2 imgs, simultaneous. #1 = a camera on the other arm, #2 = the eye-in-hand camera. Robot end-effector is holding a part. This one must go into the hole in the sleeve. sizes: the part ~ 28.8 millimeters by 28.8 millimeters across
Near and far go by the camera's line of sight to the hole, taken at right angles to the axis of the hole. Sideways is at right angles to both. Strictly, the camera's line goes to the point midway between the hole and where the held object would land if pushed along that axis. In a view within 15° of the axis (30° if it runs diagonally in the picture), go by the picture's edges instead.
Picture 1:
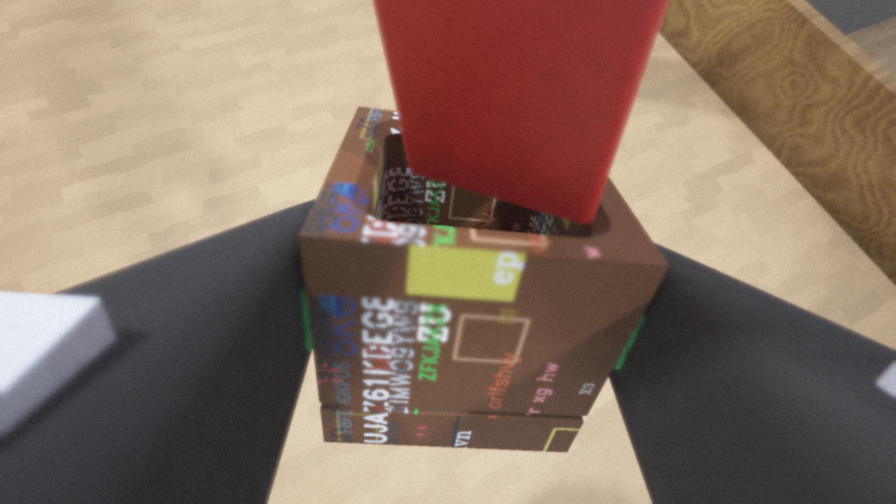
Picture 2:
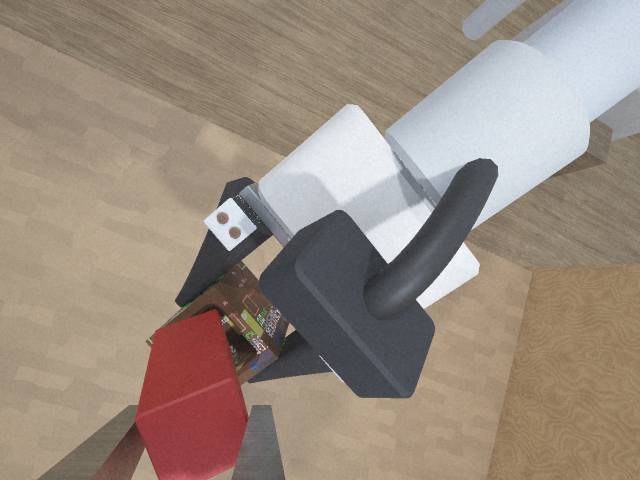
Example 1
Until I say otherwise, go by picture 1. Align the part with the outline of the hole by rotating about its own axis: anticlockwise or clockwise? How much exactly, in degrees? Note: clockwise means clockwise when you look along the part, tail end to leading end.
Anticlockwise, 25.4 degrees
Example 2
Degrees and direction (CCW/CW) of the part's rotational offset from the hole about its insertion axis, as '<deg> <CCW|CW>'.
25.4 CW
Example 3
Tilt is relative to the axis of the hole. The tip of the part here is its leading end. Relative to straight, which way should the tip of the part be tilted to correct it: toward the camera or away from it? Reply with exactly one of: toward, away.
toward
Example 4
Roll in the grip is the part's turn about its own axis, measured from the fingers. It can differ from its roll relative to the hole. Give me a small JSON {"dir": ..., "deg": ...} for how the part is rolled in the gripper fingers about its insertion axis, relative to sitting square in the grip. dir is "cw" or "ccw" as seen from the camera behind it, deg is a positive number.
{"dir": "ccw", "deg": 14.5}
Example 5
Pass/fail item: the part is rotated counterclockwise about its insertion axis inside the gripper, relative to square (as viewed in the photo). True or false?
True
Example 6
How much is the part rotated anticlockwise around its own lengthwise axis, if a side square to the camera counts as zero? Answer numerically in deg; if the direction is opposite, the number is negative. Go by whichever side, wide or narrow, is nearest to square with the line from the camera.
-15.7
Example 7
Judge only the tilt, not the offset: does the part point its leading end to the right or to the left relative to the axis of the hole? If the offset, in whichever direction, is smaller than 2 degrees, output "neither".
Right
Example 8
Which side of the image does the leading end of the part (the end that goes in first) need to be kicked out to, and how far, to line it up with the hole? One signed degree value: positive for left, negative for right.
6.9°
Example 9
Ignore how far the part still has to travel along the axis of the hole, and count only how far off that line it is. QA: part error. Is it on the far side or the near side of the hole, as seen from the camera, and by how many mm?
Far side, 2.2 mm
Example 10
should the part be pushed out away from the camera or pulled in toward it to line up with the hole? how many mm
pulled in toward the camera, 2.2 mm
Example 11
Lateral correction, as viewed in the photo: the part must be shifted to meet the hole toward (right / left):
Left
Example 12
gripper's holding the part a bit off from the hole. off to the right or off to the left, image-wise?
to the right
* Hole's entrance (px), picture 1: [477, 167]
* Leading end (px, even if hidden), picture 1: [524, 136]
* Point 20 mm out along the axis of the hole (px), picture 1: [499, 37]
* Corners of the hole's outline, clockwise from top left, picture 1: [387, 121], [553, 138], [604, 232], [362, 211]
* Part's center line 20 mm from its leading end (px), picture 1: [536, 13]
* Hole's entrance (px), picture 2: [211, 349]
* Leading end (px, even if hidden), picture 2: [195, 346]
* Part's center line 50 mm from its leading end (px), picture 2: [198, 404]
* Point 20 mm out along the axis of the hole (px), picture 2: [195, 372]
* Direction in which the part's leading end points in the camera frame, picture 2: [-0.32, -0.13, 0.94]
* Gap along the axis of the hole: 5.8 mm
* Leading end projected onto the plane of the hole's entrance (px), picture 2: [200, 340]
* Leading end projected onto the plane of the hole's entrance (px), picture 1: [517, 168]
